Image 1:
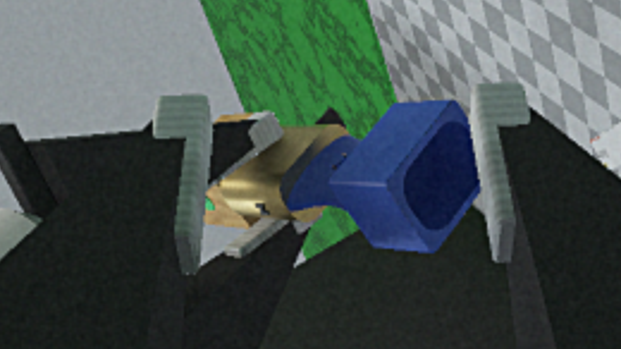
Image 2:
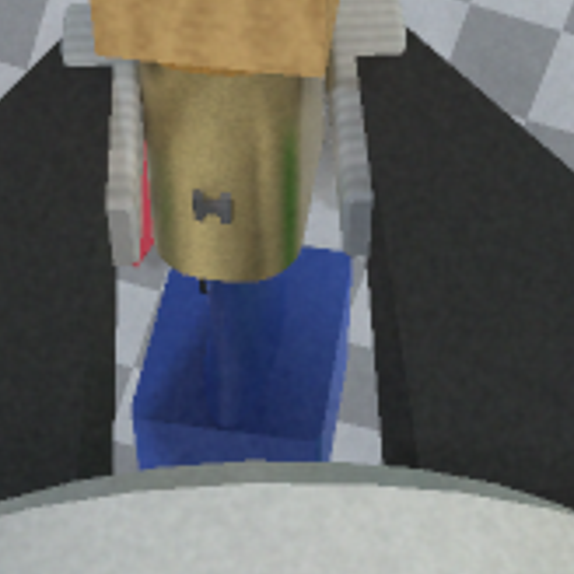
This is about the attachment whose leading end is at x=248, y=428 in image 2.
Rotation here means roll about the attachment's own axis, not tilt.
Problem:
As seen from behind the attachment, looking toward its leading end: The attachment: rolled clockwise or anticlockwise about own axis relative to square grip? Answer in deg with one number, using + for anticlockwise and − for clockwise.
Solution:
-11
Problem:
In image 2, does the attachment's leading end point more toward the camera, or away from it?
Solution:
away
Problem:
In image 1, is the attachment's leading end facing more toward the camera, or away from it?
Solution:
toward
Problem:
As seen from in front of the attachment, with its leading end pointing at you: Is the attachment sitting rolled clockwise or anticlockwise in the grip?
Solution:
anticlockwise
